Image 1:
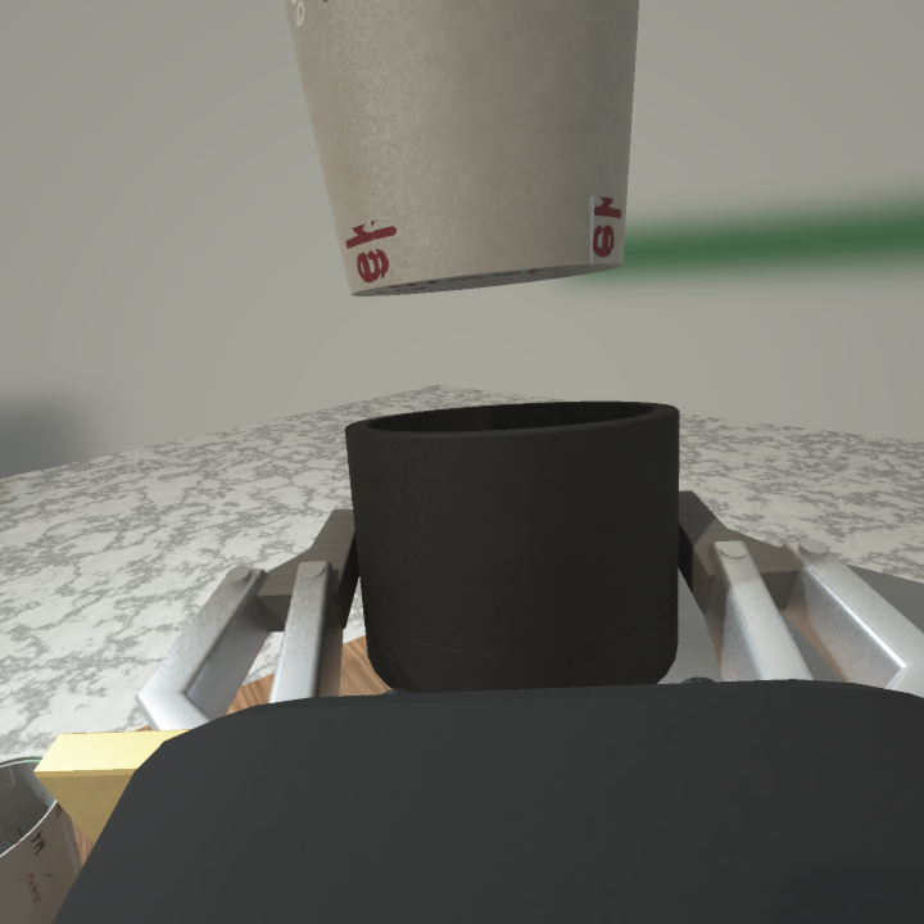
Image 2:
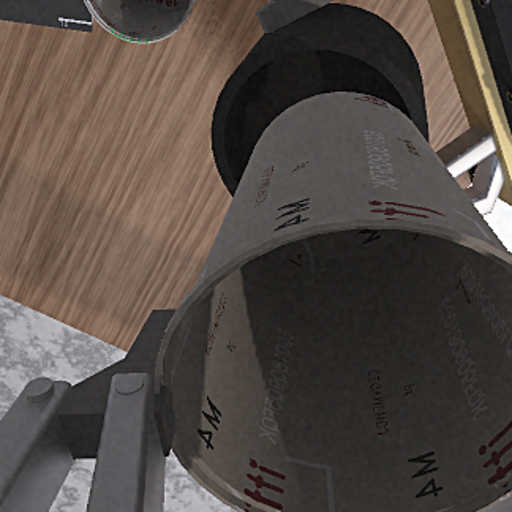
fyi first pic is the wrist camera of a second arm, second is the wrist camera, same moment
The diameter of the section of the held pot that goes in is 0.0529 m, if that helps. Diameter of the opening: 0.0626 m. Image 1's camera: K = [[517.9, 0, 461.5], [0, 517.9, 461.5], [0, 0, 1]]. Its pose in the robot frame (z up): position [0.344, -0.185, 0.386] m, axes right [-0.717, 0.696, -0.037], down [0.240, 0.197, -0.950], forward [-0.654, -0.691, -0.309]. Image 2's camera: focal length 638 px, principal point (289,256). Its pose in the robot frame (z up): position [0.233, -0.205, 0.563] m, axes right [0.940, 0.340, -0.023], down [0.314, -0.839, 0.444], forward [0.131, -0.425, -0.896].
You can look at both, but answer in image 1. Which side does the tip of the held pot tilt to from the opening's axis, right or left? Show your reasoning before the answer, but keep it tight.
Tip at (484,282)
30 mm back along its center line: (470,110)
If it were straight, that would be at (475,117)
The difference has a component of 4.7 px left
At about 5.37 px/mm, that's 4.7 / 5.37 = 0.9 mm
Its tail end leans asin(0.9 / 30) = 2° that way, so its tip points right
=> right
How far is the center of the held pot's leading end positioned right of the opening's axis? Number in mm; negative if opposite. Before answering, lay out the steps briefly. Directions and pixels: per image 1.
Tip at (484,282), opening at (506,414)
Gap along the axis ≈ 27.3 mm
Pushed straight in, it lands at (491,418)
Its miss has a component of 15.1 px left
Scale that way ≈ 4.63 px/mm
Offset = 15.1 / 4.63 = 3.3 mm
=> -3.3
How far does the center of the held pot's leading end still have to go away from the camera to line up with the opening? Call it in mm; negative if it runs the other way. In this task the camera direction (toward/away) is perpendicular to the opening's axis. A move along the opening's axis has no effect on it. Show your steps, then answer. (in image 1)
Image 1: tip at (484,282), opening at (506,414)
Image 2: tip at (339,182), opening at (317,147)
Let g be the gap along the axis, d the offset away from image 1's camera, and s the offset to the right in image 1
s ≈ -3.3 mm
In image 1 it looks 26.5 mm out along the axis: 1.0 g + 0.08 d = 26.5
In image 2 it looks 9.0 mm across the axis (right is positive): -0.81 d - 0.59 s = 9.0
Solving: g = 27.2 mm, d = -8.7 mm
=> +8.7
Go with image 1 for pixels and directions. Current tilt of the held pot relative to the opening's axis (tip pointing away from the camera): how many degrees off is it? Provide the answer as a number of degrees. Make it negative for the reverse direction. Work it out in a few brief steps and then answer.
If it were straight, the held pot would be seen about 99° from end-on
It's seen about 93° from end-on
Its tail end leans 99 - 93 = 6° closer to the camera, so its tip points farther from the camera
=> +6
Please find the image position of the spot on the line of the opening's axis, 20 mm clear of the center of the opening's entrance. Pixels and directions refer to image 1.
(502,322)
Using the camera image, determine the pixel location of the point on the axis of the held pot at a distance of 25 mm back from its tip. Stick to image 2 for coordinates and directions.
(344,222)
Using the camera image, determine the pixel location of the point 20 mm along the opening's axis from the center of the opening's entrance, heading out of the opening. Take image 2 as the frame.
(310,171)
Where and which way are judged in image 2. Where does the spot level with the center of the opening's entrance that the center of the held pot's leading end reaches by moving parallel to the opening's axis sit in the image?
(346,147)
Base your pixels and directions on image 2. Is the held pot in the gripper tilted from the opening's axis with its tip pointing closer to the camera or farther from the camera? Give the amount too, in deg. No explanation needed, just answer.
2° farther
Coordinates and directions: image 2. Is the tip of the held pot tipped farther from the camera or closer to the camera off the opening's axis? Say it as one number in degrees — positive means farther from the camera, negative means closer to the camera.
+2
